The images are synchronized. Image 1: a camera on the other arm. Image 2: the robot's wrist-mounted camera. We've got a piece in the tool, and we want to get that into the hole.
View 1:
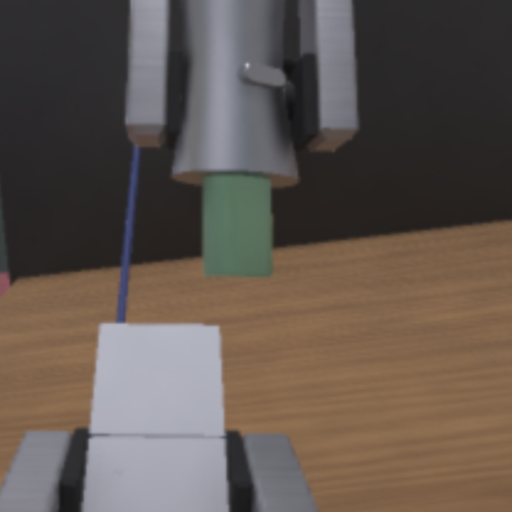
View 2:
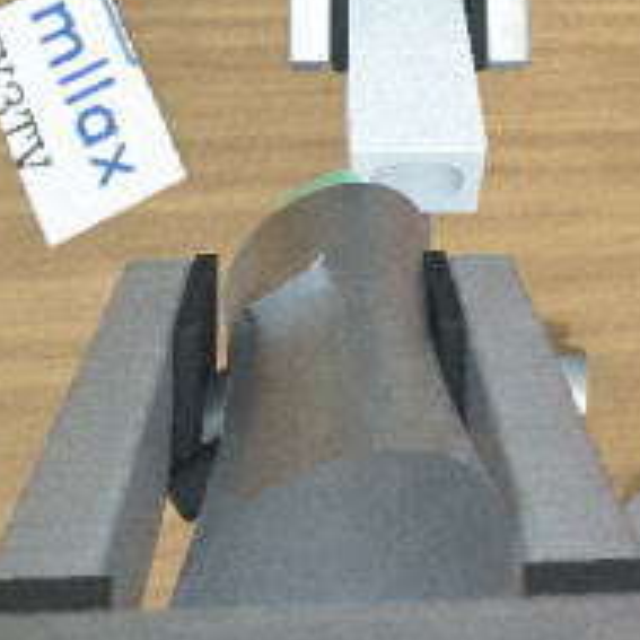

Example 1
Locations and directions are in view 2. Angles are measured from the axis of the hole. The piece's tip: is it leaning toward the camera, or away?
away
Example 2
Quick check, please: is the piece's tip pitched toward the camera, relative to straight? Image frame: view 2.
No
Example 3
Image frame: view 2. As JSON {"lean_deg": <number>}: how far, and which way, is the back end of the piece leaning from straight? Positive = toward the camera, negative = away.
{"lean_deg": 33}
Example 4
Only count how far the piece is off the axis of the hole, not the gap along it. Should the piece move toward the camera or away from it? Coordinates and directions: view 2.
away
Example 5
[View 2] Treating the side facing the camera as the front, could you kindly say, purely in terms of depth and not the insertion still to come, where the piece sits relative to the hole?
In front of it
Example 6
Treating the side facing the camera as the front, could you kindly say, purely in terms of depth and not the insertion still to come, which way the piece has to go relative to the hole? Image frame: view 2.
Toward the back
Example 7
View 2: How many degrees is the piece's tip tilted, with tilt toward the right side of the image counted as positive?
-3°
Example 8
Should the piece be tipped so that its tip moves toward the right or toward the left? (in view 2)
Its tip should move toward the right.
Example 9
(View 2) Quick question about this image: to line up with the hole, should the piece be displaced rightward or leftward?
It should be displaced rightward.
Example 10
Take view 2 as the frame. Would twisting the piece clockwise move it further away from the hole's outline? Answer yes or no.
No
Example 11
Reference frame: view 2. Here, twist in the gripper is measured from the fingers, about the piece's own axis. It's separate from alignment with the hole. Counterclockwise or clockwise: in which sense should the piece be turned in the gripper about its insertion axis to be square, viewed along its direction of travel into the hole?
Clockwise
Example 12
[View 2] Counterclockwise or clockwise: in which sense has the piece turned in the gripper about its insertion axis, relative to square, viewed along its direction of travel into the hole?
Counterclockwise
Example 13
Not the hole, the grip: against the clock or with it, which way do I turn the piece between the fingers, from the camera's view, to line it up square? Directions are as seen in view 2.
with
